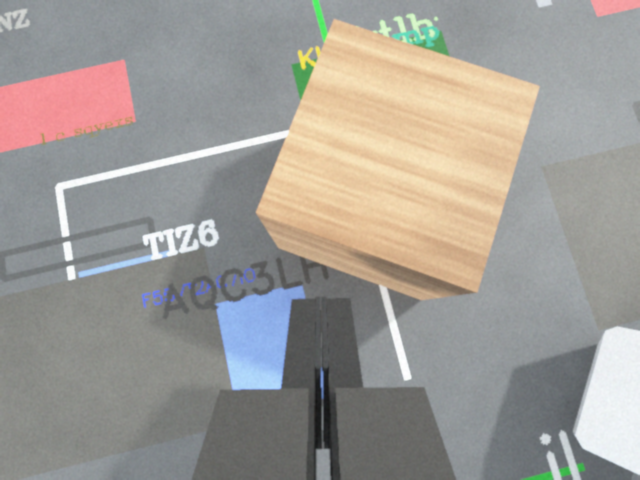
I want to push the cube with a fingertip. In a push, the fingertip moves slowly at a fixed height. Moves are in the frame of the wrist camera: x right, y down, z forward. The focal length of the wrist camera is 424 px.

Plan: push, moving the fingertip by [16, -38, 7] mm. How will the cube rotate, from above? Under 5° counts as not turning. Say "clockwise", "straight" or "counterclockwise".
straight
